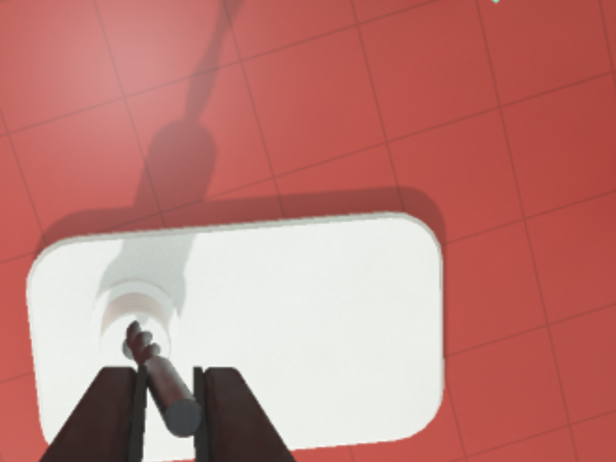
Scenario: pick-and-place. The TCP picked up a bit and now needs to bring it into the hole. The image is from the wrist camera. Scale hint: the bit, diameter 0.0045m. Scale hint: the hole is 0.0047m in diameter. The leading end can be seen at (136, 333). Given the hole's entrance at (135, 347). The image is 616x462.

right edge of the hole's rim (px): (149, 347)
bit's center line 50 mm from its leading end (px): (177, 406)
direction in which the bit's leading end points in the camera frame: [-0.15, -0.12, 0.98]
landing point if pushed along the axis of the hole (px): (135, 330)
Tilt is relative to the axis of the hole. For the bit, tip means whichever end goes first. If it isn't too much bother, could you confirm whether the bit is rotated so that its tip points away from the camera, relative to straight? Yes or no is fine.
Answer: Yes
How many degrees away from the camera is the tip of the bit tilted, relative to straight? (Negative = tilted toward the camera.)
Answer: 6°
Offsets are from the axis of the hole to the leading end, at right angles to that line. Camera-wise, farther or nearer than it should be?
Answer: Nearer
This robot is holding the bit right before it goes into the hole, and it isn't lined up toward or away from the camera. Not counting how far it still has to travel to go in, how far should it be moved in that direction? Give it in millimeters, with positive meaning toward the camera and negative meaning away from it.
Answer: -3.1 mm
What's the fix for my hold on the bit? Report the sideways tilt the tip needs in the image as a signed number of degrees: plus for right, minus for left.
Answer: 5°
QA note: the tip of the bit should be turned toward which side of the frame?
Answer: Right
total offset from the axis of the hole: 3.1 mm
